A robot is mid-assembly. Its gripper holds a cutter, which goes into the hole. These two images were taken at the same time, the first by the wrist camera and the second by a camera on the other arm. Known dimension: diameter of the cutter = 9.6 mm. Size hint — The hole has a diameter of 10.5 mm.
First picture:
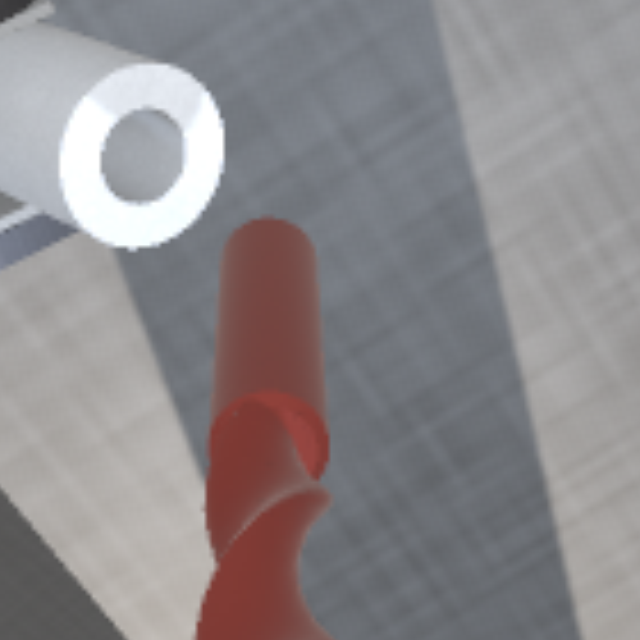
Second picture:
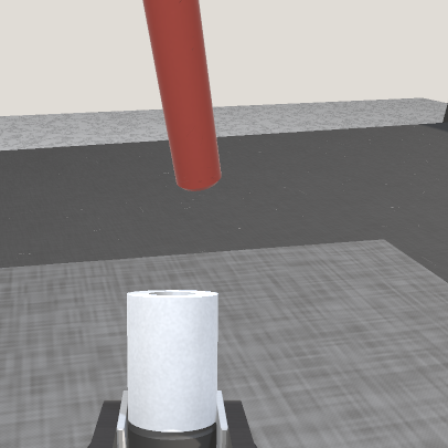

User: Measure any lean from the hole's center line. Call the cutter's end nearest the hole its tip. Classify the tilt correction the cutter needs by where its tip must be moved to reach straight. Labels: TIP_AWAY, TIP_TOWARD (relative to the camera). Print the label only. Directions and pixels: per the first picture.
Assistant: TIP_TOWARD

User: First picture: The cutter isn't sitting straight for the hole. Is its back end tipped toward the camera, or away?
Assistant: Toward

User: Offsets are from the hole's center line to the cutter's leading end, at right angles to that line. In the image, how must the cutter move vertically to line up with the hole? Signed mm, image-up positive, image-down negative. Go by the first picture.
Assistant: +5 mm

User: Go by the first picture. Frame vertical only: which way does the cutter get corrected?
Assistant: Toward the top

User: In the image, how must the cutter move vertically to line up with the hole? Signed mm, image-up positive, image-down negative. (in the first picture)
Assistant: +5 mm

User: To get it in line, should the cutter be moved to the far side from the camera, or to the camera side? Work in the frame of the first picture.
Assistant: To the camera side, 3 mm.

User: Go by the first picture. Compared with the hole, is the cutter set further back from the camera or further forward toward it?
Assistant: Further back

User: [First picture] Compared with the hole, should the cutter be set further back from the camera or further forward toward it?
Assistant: Further forward

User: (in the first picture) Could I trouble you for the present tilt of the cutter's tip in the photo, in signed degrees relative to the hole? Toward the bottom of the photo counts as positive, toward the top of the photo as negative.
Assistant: -15.8°

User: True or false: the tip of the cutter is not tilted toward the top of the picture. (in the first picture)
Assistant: False
